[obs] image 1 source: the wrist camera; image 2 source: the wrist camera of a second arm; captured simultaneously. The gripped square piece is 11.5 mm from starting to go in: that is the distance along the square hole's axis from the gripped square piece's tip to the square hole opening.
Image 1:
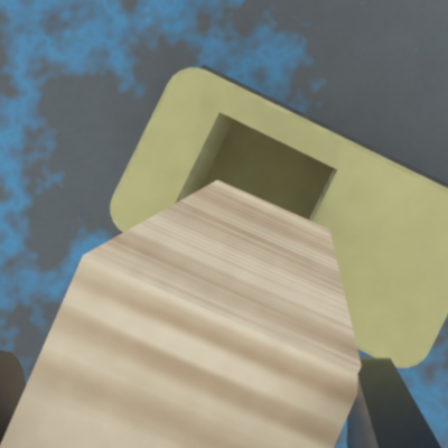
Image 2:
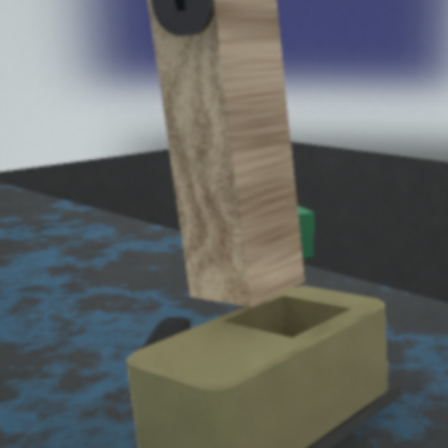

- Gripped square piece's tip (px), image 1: (248, 260)
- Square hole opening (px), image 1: (249, 199)
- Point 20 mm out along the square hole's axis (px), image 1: (242, 205)
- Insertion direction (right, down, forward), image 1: [0.02, 0.01, 1.00]
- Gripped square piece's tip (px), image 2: (248, 289)
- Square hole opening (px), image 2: (287, 314)
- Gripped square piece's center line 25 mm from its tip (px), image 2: (241, 231)
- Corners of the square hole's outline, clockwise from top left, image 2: (222, 321), (283, 295), (351, 308), (292, 337)
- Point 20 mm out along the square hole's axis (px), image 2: (284, 268)
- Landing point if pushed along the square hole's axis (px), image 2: (250, 315)
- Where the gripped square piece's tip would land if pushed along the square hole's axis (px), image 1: (252, 254)
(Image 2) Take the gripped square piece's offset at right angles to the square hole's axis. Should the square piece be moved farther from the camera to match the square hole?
No
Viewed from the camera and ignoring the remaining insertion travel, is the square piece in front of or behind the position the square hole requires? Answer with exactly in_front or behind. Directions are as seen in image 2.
behind
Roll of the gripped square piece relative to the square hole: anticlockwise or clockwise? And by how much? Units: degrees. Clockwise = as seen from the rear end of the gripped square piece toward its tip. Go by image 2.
2° anticlockwise
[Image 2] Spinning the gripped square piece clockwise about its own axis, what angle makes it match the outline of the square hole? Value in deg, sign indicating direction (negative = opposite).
2
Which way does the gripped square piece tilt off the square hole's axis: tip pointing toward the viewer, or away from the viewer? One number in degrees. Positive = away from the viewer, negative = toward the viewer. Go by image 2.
0
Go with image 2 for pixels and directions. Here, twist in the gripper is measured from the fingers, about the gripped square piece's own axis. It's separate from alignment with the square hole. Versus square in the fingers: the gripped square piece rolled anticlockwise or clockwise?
Clockwise
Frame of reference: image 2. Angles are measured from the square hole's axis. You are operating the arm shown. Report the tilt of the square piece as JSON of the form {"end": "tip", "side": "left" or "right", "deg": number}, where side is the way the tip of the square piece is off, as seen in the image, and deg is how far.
{"end": "tip", "side": "right", "deg": 2}
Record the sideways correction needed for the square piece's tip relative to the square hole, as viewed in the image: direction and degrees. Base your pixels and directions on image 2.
Left, 2°
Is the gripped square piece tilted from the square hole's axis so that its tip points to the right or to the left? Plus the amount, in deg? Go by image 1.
1° left
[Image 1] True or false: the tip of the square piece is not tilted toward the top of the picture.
False
